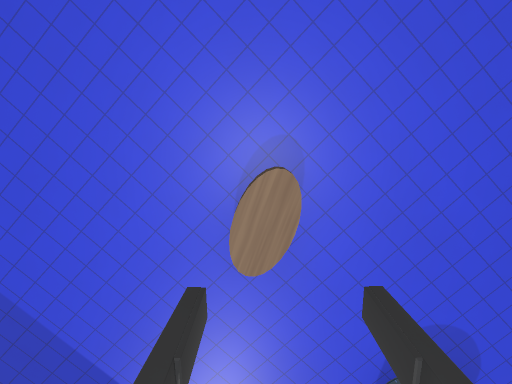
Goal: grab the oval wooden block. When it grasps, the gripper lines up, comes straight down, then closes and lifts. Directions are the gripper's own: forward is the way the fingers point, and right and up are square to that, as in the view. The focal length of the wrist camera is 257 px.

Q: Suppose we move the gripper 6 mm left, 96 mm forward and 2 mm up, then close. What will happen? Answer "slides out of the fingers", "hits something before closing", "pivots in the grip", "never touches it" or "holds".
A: holds

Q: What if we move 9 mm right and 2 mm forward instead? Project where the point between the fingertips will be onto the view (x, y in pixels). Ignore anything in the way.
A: (306, 299)

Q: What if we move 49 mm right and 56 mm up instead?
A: (422, 163)

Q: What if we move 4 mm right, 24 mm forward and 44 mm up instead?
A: (289, 184)

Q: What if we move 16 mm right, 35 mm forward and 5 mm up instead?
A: (307, 252)

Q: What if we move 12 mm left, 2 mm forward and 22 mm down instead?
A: (256, 345)

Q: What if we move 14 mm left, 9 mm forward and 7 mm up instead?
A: (249, 274)

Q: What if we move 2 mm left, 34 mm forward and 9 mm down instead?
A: (274, 278)
